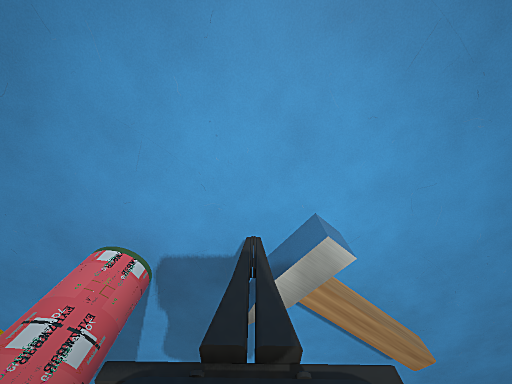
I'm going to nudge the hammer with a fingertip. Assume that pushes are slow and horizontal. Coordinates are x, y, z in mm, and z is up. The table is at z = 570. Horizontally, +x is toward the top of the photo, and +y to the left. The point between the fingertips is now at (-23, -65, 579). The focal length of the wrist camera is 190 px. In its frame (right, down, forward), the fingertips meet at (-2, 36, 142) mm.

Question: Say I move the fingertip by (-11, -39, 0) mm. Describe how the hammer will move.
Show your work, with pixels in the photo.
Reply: The push goes from (253, 240) to (304, 252).
In the photo, it goes mostly right.
The center of mass is at (299, 275). Projected to the push's height, it's at (298, 270).
The push's line passes above the center of mass.
Pushing right, above the center of mass, turns it clockwise.
Answer: It slides, and turns clockwise by about 20° (seen from above).

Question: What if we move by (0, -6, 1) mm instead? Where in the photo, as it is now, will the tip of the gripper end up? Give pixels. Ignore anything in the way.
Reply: (261, 241)

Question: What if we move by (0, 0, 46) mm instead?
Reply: (252, 297)
